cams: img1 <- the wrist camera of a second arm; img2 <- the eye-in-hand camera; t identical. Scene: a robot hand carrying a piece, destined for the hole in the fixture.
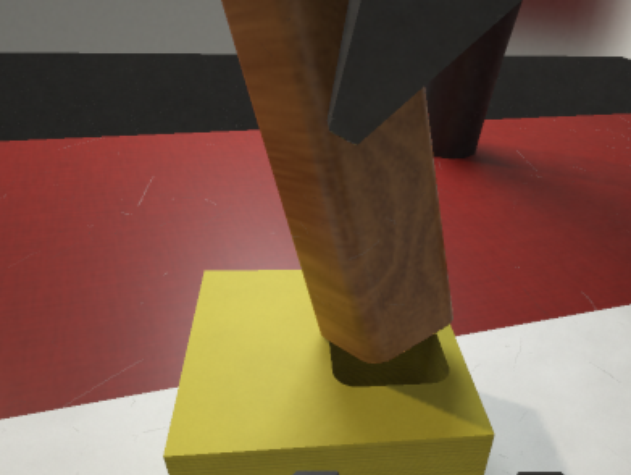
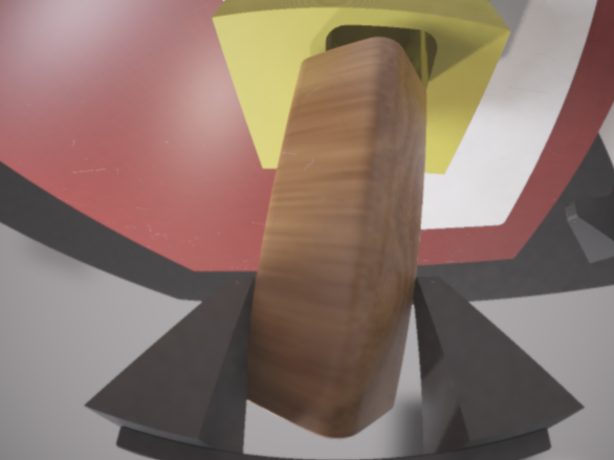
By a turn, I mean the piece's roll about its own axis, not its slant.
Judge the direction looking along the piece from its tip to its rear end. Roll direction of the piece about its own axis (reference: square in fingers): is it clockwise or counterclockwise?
Clockwise
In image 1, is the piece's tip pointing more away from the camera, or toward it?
Away
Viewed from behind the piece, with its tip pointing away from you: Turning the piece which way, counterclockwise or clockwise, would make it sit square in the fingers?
Clockwise
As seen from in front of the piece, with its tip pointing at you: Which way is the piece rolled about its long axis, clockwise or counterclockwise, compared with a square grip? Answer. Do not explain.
Clockwise
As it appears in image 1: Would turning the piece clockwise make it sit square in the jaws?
Yes
